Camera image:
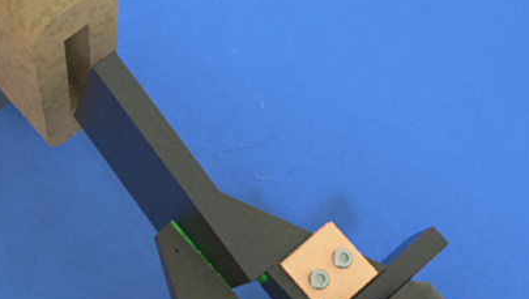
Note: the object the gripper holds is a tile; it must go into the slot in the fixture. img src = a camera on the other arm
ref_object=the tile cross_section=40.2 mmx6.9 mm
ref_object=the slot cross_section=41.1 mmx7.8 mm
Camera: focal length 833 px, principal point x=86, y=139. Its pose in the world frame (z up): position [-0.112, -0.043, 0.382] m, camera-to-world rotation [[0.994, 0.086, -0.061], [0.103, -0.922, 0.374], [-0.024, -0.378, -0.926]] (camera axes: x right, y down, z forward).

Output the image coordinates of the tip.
x=92, y=86
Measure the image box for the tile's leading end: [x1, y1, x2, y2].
[72, 50, 114, 115]
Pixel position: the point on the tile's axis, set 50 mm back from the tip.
x=206, y=241
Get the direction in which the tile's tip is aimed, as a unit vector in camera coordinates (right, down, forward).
[-0.58, -0.80, 0.15]
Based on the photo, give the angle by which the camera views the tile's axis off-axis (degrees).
78.8°
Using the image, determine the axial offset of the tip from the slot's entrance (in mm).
5.8 mm
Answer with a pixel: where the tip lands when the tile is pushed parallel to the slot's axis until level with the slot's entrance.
x=78, y=71
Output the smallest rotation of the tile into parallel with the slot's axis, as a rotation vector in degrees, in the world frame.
[-7, -7, 3]
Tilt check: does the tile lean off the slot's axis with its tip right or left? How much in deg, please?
right, 6.1°
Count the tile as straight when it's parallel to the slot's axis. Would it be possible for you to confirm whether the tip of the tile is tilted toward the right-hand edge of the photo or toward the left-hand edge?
It is tilted toward the right-hand edge.
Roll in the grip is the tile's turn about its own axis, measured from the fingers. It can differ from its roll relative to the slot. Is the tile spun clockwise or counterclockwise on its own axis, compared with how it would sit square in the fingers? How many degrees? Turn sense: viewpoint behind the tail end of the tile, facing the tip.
clockwise, 2.7°
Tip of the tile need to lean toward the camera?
No
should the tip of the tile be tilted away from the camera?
yes
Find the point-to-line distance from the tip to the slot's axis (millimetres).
0.3 mm
